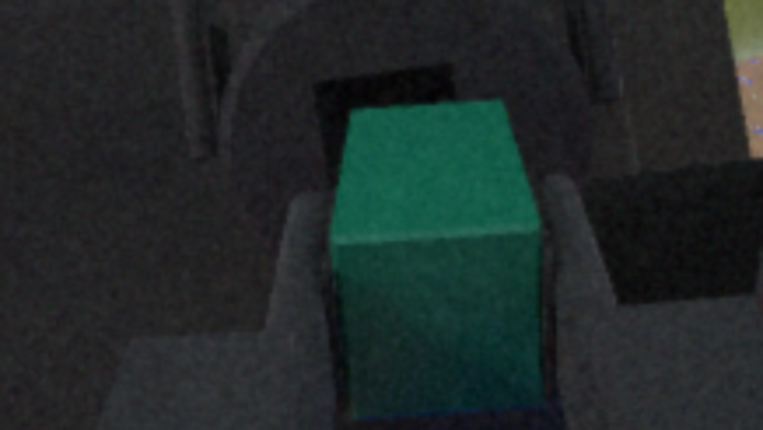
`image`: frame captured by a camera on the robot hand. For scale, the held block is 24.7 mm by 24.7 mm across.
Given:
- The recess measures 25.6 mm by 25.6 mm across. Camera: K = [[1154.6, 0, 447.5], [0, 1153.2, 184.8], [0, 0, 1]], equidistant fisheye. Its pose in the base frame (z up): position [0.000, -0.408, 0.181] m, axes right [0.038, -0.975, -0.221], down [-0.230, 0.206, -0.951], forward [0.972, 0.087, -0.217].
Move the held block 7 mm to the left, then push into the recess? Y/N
No. Tilt the held block's tail end 4 degrees further from the camera, pivoting on its tip. Turn it 4 degrees anticlockwise, as seen from its tail end. Then make that move, and slide it straight in.
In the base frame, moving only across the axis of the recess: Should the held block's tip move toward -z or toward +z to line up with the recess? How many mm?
+z, 1 mm
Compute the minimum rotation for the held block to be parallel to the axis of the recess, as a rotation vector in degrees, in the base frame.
[0, -4, -1]
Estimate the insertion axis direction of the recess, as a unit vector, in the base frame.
[0.98, 0.04, 0.18]
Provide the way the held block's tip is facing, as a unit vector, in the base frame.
[0.99, 0.05, 0.10]
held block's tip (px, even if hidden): (431, 174)
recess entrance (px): (391, 138)
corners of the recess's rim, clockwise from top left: (311, 82), (452, 62), (469, 192), (334, 211)
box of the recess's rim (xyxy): [311, 62, 469, 211]
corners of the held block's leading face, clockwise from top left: (356, 113), (496, 103), (503, 233), (368, 243)
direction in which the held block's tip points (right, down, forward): [-0.03, -0.32, 0.95]
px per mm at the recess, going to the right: 5.5
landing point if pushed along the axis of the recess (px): (428, 136)
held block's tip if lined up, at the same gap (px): (391, 177)
